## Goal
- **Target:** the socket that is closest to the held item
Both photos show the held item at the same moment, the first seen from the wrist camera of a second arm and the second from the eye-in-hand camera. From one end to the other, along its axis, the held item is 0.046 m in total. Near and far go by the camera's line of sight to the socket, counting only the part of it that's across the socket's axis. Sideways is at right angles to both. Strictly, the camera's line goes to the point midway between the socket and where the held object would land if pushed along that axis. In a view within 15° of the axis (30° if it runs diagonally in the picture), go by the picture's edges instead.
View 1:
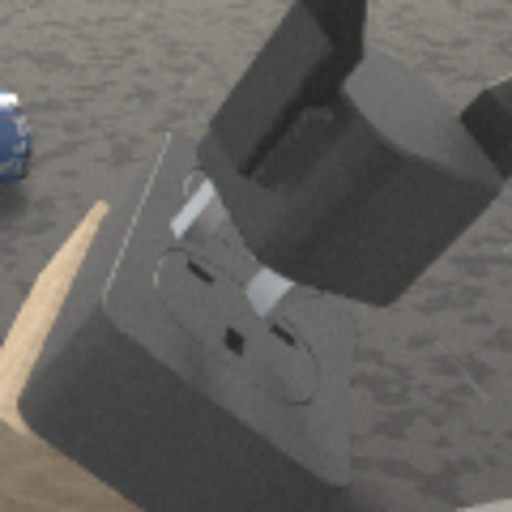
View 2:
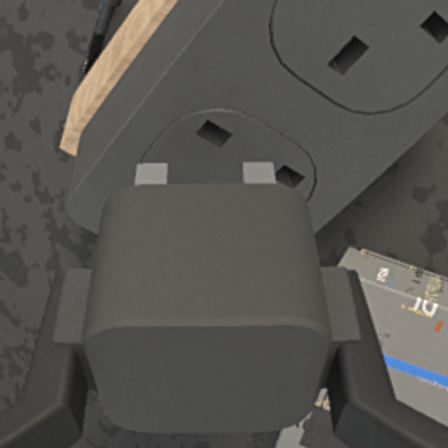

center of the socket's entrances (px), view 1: (238, 324)
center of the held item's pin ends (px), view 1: (242, 281)
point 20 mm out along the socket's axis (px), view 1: (302, 254)
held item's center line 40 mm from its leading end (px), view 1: (378, 127)
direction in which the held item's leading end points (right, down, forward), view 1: [-0.52, 0.65, 0.56]
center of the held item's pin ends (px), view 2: (205, 201)
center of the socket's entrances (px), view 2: (227, 182)
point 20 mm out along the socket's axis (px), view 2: (234, 244)
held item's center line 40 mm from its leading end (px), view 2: (206, 357)
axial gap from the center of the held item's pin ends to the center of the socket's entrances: 8.8 mm
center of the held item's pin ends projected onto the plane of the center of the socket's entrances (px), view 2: (203, 176)
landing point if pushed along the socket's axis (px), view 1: (215, 311)
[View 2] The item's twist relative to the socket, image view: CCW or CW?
CCW
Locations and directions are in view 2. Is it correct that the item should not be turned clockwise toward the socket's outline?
No
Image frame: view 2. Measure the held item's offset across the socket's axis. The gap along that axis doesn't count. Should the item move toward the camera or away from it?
away
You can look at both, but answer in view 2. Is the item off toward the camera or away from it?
toward
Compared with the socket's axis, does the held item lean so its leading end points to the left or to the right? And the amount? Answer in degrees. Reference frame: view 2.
right, 2°
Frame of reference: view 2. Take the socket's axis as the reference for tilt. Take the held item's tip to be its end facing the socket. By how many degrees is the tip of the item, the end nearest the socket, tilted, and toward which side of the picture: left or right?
2° to the right
